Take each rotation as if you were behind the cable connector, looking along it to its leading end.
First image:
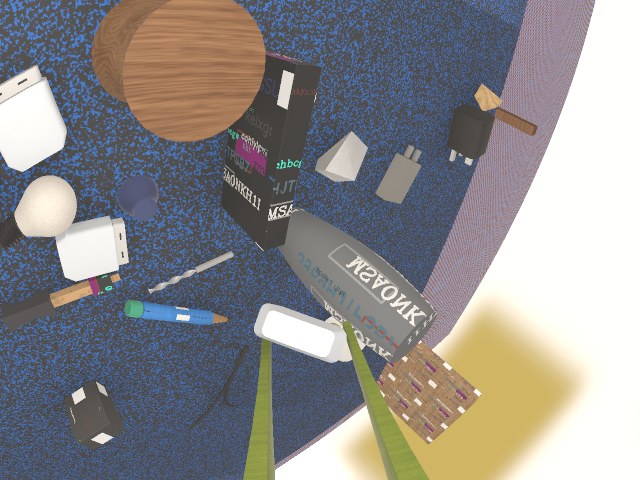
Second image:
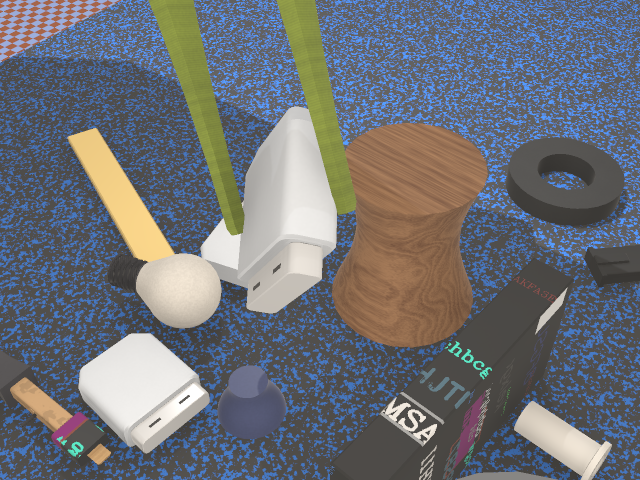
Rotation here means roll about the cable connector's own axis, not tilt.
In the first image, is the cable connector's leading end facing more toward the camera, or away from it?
away
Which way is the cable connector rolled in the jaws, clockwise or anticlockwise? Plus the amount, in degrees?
clockwise, 28°
